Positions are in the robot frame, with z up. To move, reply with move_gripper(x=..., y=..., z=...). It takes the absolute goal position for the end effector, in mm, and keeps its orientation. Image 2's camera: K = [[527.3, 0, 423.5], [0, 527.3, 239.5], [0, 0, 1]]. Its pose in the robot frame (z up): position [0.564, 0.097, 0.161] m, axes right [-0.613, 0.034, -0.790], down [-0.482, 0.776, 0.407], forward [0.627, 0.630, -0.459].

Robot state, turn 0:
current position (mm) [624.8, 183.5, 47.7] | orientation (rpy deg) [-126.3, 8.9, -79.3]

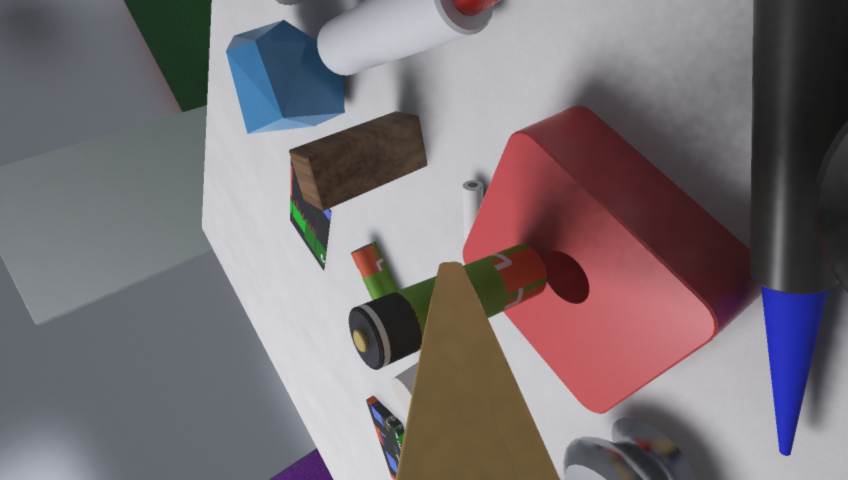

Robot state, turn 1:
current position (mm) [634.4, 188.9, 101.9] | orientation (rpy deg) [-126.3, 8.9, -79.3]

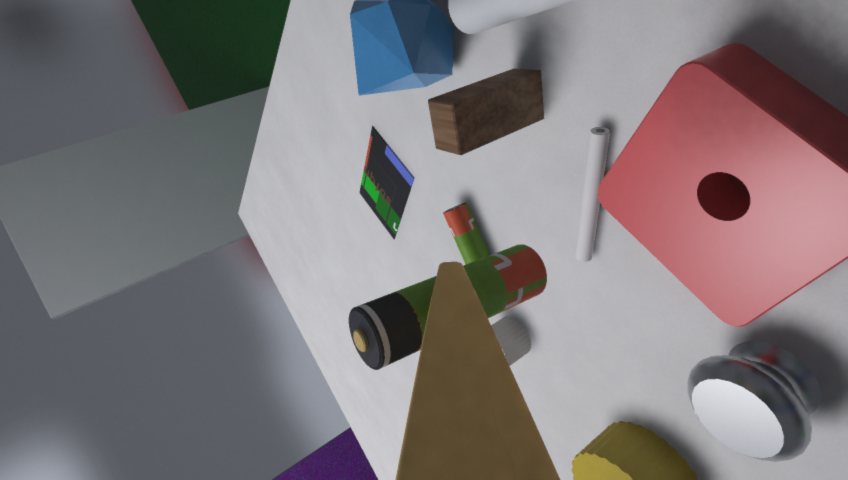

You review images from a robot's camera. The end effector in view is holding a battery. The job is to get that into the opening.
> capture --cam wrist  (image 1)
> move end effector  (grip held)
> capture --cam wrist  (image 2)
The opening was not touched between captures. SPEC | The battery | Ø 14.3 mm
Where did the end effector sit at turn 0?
[624.8, 183.5, 47.7]

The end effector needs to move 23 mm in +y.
move_gripper(x=634.4, y=211.9, z=101.9)
